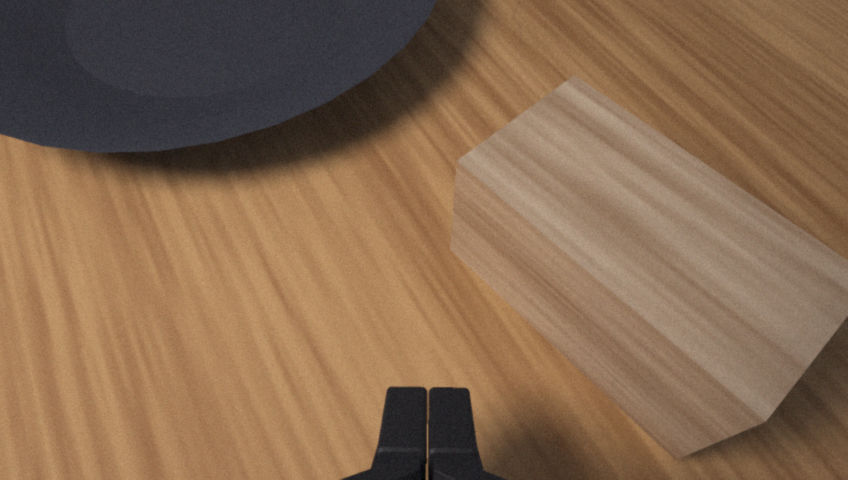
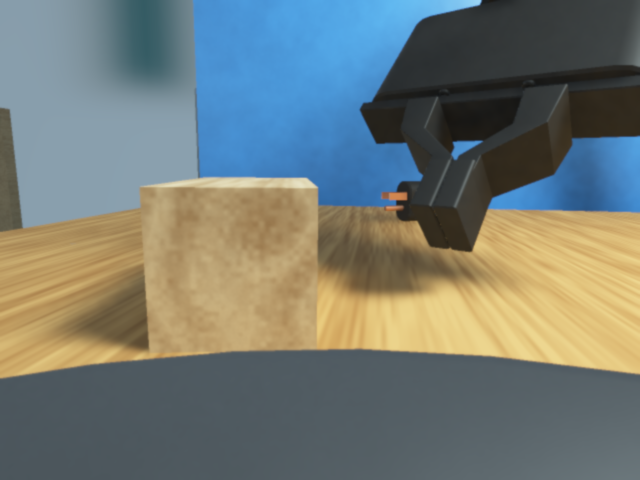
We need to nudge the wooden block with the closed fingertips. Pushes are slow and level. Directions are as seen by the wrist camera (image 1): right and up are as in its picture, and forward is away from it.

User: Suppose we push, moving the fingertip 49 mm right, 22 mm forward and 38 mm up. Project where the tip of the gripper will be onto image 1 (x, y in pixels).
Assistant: (617, 263)

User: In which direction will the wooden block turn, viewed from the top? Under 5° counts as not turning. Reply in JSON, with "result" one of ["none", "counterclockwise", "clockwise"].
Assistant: {"result": "none"}
